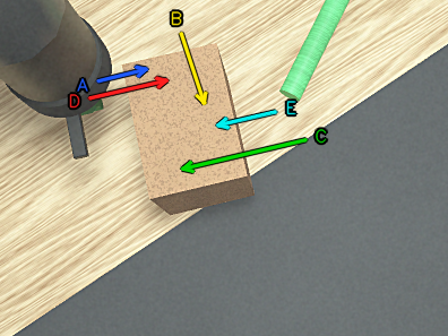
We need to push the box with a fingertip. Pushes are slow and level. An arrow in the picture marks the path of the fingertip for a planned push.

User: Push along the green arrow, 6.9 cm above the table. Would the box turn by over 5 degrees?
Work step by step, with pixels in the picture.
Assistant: The push goes from (305, 139) to (183, 168).
In the picture, it goes mostly left.
The center of mass is at (192, 133). Projected to the push's height, it's at (187, 125).
The push's line passes below the center of mass.
Pushing left, below the center of mass, turns it clockwise.
Answer: Yes.
